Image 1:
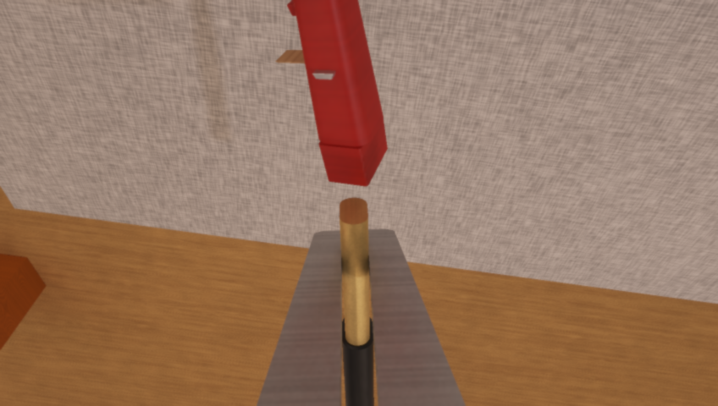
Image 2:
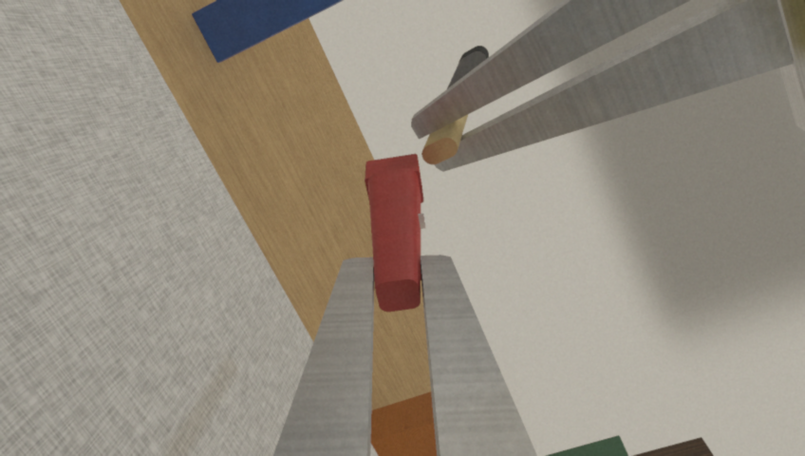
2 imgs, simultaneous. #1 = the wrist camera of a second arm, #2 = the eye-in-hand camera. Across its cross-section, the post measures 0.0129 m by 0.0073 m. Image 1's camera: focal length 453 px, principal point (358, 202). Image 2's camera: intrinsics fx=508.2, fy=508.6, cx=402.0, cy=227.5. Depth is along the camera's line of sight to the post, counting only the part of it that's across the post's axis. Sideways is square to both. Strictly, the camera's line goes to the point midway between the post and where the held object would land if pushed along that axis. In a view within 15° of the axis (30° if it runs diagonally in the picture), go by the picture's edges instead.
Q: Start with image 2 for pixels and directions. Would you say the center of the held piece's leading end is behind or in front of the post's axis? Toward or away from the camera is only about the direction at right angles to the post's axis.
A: behind

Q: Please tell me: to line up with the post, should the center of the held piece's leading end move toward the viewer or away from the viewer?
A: toward

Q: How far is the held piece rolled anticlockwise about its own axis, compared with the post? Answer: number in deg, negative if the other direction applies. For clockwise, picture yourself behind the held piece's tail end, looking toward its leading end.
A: -23

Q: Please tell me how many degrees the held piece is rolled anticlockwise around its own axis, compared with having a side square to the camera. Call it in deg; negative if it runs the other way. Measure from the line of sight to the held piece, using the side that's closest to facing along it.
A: 8

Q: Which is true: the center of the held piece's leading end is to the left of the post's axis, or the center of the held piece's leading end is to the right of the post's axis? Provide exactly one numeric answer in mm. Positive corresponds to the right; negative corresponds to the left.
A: -11.0

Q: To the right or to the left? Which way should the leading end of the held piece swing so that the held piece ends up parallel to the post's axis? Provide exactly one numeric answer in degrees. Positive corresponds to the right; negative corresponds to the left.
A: 13

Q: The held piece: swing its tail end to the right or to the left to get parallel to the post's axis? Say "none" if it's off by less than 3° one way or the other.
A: left

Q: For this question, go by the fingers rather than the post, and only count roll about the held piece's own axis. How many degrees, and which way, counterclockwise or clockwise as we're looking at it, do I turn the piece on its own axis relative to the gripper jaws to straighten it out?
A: 8 degrees clockwise
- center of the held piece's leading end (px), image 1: (358, 164)
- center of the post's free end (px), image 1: (353, 210)
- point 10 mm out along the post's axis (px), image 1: (352, 175)
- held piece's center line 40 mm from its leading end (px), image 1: (330, 23)
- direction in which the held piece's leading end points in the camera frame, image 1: [0.16, 0.72, 0.67]
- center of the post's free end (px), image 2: (439, 151)
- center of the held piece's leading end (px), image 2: (394, 172)
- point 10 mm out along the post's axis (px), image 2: (434, 164)
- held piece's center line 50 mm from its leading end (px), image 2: (397, 263)
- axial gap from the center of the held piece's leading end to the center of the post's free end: 5.1 mm
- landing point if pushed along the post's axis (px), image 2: (397, 166)
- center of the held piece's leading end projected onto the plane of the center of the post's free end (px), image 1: (359, 180)
